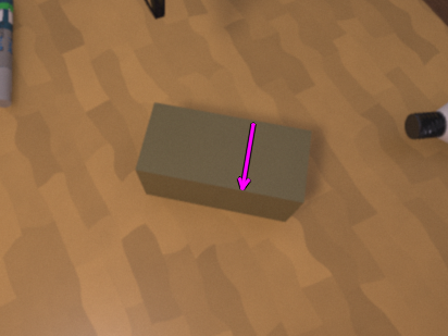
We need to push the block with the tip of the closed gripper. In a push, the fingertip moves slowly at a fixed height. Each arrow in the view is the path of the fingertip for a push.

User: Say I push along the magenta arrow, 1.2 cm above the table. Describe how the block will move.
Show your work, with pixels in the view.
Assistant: The push goes from [253, 124] to [242, 188].
In the view, it goes mostly down.
The center of mass is at [222, 164]. Projected to the push's height, it's at [221, 173].
The push's line passes right of the center of mass.
Pushing down, right of the center of mass, turns it clockwise.
Answer: It slides, and turns clockwise by about 30° (seen from above).
